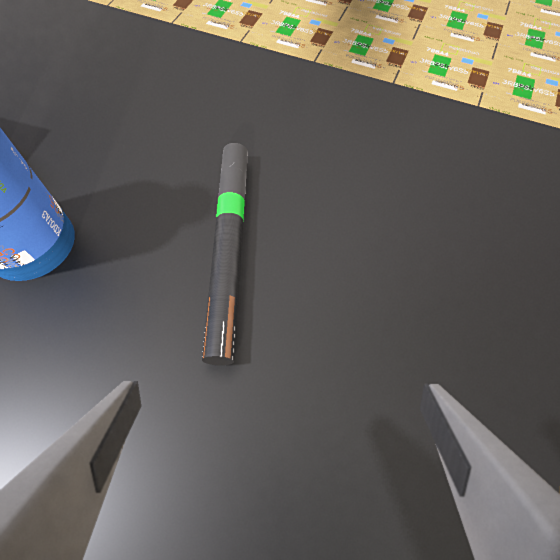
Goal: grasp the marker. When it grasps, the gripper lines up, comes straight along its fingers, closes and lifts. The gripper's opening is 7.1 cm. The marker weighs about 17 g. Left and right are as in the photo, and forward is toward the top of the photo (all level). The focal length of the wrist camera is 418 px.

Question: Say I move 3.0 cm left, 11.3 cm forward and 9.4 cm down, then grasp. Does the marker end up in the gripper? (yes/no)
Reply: yes
